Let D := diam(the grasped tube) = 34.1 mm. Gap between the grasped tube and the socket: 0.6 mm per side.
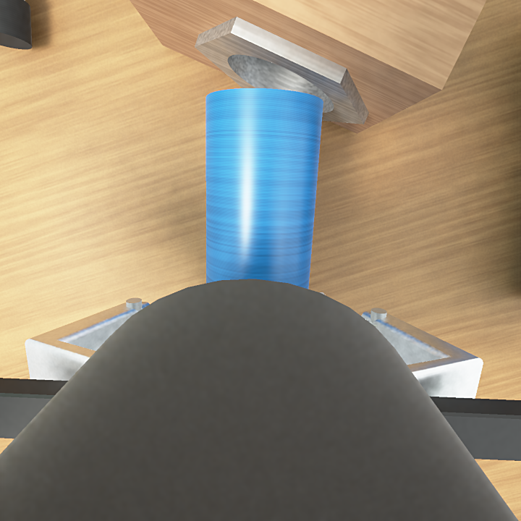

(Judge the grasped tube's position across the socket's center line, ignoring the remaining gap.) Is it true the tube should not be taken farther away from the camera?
No
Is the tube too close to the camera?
Yes.
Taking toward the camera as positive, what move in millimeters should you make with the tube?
-6 mm
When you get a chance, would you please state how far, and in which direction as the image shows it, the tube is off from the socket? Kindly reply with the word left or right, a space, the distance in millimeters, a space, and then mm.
left 3 mm
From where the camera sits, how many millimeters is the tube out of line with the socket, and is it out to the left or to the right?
3 mm, to the left
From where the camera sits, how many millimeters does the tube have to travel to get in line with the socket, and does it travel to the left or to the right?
3 mm, to the right
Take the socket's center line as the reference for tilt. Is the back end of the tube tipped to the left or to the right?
right
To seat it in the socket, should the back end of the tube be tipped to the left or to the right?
left
